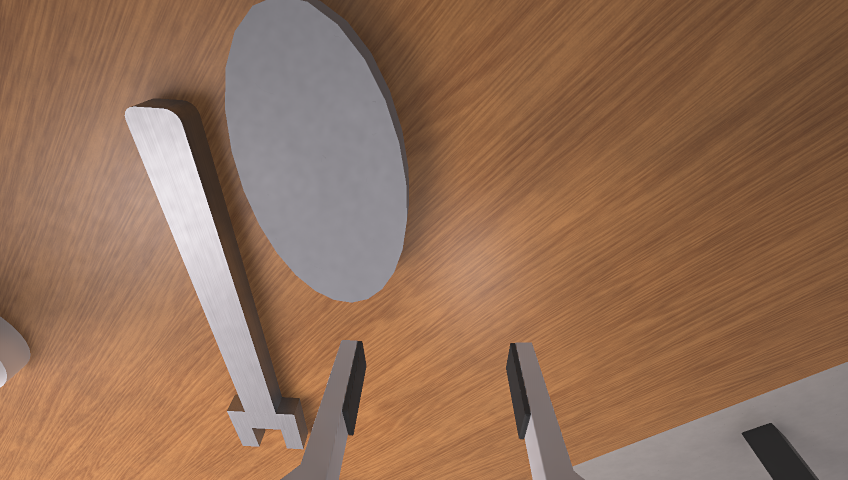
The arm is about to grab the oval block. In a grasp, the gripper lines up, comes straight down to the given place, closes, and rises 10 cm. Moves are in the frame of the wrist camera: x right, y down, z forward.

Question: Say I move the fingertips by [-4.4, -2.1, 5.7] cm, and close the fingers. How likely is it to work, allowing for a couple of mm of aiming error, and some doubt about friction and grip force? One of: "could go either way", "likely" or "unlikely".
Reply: could go either way

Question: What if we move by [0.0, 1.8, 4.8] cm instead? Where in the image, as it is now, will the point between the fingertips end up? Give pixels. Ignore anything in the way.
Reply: [432, 358]

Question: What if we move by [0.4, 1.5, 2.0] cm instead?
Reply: [443, 372]
